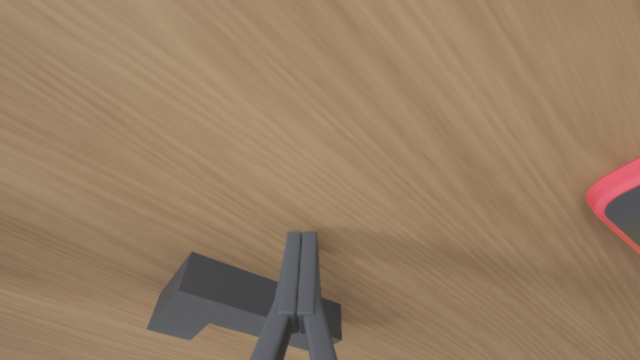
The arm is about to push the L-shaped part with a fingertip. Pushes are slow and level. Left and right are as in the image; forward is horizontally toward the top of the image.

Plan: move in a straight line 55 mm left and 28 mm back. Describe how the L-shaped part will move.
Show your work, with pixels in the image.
The push goes from [303, 243] to [179, 279].
In the image, it goes mostly left.
The center of mass is at [242, 307]. Projected to the push's height, it's at [243, 297].
The push's line passes above the center of mass.
Pushing left, above the center of mass, turns it counterclockwise.
Answer: It slides, and turns counterclockwise by about 25° (seen from above).

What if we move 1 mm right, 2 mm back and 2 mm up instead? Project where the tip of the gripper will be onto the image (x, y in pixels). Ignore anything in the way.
[304, 250]
